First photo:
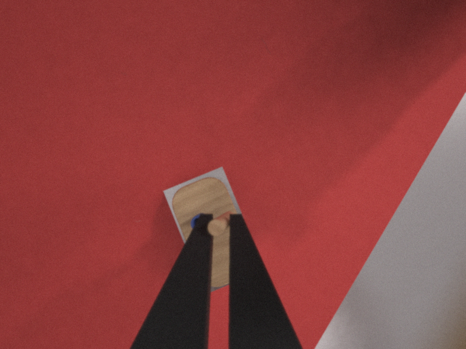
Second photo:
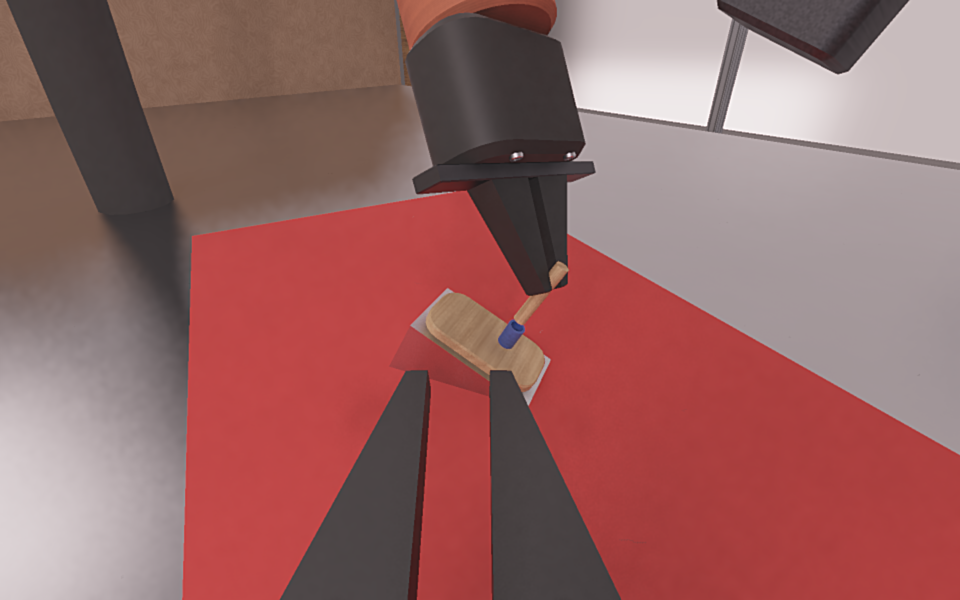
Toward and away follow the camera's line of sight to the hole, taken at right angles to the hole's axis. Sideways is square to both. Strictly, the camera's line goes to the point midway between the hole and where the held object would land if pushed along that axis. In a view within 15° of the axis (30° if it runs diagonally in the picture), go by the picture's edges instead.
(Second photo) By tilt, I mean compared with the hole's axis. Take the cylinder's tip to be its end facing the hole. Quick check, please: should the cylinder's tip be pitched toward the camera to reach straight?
No
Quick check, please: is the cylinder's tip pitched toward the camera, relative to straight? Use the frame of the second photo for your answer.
Yes
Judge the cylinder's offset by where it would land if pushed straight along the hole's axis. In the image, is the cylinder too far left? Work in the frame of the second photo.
Yes
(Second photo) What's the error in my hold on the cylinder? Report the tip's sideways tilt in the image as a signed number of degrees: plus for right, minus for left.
-3°
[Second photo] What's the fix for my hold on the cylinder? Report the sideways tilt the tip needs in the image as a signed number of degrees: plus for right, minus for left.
3°
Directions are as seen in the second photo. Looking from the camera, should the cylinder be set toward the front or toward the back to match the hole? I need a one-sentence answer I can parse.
It should be set toward the back.
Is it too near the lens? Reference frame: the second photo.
Yes
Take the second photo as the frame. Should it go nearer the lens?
No
